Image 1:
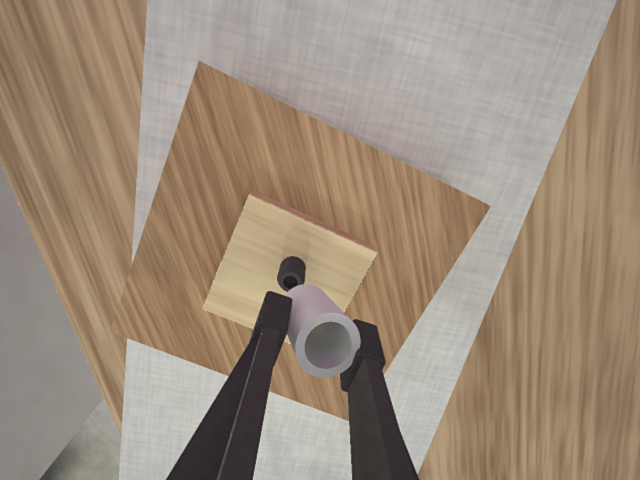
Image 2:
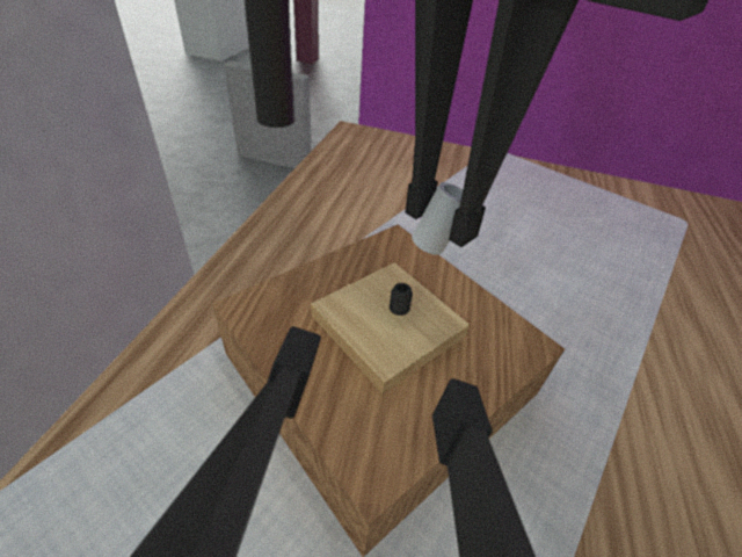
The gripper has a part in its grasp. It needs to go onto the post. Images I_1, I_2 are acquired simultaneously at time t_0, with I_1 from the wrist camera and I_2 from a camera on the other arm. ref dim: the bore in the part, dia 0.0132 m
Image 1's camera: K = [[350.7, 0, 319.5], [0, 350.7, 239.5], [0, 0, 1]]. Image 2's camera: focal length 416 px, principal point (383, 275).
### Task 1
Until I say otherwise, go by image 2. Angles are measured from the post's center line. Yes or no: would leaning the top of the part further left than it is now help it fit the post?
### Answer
yes
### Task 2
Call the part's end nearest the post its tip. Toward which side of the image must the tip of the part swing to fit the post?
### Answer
Right
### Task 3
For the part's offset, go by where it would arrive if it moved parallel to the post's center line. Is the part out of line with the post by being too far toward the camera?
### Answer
No
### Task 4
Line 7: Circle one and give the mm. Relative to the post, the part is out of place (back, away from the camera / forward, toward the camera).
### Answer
Back, away from the camera, 2.6 mm
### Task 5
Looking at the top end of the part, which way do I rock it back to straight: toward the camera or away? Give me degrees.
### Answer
Toward the camera, 7°
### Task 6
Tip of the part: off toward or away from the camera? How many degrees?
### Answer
Toward, 7°
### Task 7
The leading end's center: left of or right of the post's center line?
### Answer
right
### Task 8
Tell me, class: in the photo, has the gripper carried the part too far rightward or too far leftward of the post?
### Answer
It has carried it too far rightward.
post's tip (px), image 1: (290, 282)
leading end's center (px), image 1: (304, 309)
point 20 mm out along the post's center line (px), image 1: (286, 304)
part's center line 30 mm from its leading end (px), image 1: (327, 343)
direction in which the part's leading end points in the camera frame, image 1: [-0.25, -0.12, 0.96]
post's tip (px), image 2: (402, 288)
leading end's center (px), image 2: (427, 243)
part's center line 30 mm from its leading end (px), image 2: (455, 194)
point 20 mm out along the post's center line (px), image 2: (407, 261)
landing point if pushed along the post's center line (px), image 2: (418, 288)
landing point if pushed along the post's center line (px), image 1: (307, 272)
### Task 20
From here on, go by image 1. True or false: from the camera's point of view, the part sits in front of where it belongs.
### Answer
True
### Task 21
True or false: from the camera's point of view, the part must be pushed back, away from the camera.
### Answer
True
